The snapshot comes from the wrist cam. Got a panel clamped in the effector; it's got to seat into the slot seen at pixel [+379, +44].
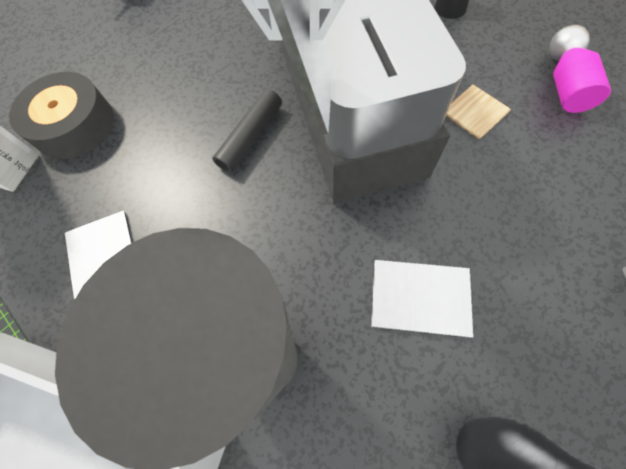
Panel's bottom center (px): (326,99)
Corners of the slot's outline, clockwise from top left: (361,18), (369,16), (398,73), (389,75)
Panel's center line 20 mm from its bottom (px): (308,43)
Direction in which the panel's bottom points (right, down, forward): [0.28, 0.43, 0.86]
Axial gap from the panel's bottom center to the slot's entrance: 4 mm
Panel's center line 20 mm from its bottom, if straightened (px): (325,44)
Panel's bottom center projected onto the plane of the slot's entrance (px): (326,108)
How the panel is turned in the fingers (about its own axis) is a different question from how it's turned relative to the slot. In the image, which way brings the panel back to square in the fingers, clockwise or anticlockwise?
anticlockwise
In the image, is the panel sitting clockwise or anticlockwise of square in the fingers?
clockwise
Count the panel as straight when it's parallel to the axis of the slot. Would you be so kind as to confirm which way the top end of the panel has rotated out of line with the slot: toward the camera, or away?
Away
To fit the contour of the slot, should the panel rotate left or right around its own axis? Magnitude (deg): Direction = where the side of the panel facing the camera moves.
Right, 18.7 degrees
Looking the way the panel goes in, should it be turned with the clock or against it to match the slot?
Against it
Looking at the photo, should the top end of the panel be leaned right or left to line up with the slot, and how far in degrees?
Right, 13.4°
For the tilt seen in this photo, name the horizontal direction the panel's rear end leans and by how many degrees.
Left, 13.4°
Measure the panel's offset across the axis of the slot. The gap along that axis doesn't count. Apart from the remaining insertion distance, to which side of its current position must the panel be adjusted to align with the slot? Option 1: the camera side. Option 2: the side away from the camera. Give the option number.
2
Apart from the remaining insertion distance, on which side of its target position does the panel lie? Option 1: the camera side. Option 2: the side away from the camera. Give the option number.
1
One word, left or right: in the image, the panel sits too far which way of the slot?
left
